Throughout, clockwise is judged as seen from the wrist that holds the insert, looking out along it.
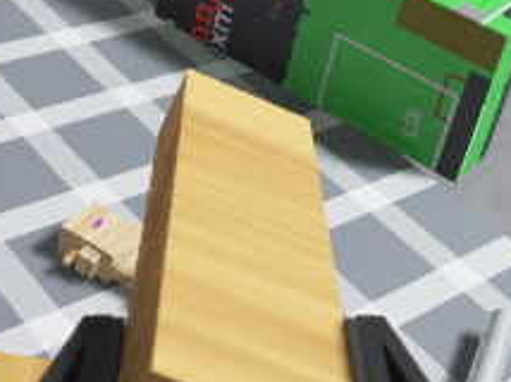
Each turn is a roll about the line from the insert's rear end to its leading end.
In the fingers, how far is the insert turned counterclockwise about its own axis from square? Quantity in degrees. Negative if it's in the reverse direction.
-24
